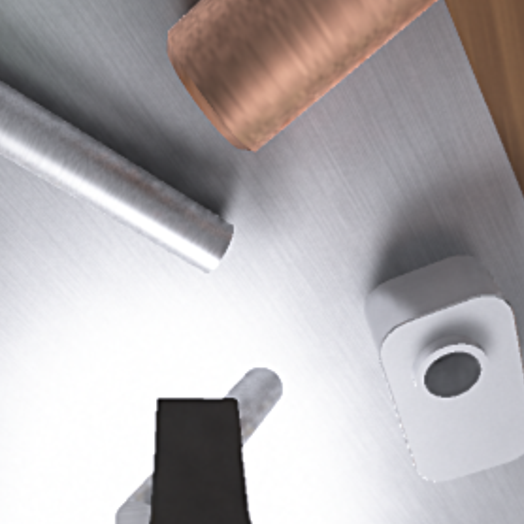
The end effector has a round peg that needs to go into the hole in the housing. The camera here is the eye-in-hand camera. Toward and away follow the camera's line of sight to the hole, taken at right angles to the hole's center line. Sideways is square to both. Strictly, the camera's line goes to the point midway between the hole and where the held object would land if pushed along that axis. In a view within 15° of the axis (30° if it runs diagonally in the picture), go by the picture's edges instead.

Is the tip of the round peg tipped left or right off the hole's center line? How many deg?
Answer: 18° right

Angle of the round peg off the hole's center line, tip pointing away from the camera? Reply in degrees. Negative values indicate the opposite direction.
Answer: 21

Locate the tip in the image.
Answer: [262, 387]

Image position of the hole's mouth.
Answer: [452, 375]

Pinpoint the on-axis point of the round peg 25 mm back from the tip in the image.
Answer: [221, 434]

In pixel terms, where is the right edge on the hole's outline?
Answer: [481, 366]

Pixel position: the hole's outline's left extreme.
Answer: [424, 383]

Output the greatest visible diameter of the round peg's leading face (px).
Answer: 44

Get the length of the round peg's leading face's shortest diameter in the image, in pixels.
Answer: 38

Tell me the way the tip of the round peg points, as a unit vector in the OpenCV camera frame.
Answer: [0.37, -0.43, 0.82]

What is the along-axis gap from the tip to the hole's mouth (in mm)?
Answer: 2.4

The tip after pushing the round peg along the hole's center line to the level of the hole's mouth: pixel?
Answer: [261, 380]
